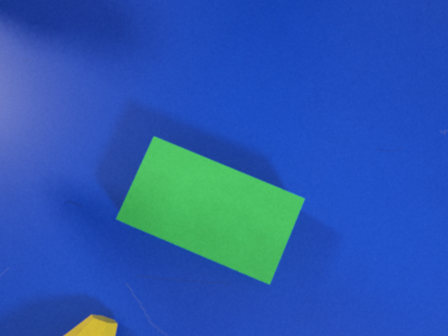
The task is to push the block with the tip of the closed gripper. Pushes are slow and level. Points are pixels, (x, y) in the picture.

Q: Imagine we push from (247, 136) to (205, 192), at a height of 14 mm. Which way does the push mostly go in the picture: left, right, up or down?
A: down

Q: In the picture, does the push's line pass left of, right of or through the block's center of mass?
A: Left of it

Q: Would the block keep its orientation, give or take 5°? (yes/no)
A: no
